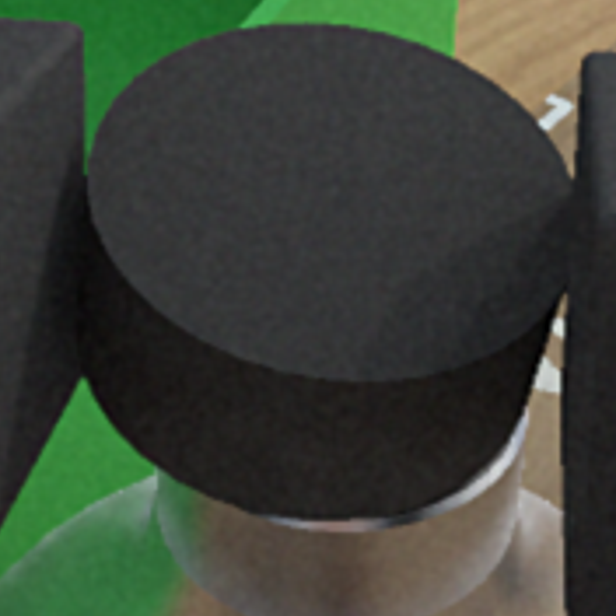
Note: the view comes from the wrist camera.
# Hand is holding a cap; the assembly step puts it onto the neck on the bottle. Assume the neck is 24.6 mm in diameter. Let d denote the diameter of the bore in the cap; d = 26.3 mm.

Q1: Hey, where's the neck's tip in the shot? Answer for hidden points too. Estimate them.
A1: [344, 390]

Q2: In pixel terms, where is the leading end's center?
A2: [309, 332]

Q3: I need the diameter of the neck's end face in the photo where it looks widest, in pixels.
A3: 358 px

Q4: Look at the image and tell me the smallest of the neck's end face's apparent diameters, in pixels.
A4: 241 px

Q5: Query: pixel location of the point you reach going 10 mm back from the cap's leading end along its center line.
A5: [331, 226]

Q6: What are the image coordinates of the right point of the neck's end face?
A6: [521, 396]

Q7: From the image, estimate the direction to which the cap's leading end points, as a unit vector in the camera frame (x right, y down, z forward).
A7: [-0.21, 0.71, 0.67]

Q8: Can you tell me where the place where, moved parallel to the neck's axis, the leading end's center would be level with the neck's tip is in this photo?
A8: [307, 398]

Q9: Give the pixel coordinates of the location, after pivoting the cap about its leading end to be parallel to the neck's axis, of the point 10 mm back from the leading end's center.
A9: [314, 208]

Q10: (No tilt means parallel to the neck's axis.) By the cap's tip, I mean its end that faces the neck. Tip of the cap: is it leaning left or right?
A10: Left.

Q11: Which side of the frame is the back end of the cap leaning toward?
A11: Right

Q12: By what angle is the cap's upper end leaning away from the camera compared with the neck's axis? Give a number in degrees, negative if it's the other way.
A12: -9

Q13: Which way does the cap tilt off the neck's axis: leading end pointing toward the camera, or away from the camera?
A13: away

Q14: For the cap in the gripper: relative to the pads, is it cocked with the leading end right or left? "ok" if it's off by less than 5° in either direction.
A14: left

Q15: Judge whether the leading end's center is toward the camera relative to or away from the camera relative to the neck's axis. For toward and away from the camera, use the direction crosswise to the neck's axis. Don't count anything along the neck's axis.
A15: toward
